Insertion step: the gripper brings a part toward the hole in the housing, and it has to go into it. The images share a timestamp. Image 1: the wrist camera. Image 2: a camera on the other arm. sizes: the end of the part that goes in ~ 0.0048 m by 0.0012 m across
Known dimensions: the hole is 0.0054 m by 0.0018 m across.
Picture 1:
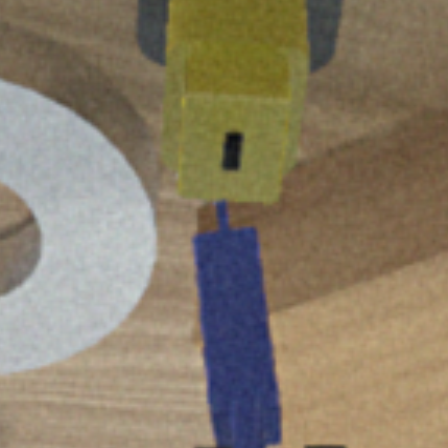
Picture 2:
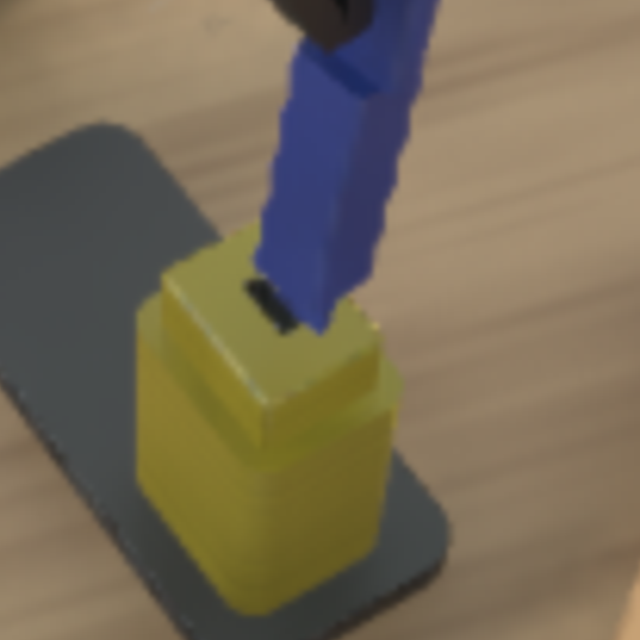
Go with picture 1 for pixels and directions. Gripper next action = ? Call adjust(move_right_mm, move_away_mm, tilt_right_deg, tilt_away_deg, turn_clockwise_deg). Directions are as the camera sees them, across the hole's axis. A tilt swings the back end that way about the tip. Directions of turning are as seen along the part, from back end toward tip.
adjust(0.9, -4.4, -5, -1, 9)
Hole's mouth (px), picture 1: [232, 152]
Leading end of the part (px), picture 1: [222, 215]
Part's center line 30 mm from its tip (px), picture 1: [249, 445]
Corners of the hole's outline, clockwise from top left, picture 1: [225, 132], [242, 133], [238, 171], [222, 170]
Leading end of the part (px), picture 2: [302, 312]
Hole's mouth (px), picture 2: [272, 304]
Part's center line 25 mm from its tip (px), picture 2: [354, 83]
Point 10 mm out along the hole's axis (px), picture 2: [278, 227]
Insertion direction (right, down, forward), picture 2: [0.02, 0.51, 0.86]
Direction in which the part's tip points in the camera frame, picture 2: [-0.06, 0.54, 0.84]
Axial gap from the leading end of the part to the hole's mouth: 5.0 mm
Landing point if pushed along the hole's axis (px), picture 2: [298, 350]
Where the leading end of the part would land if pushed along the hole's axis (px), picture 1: [223, 183]
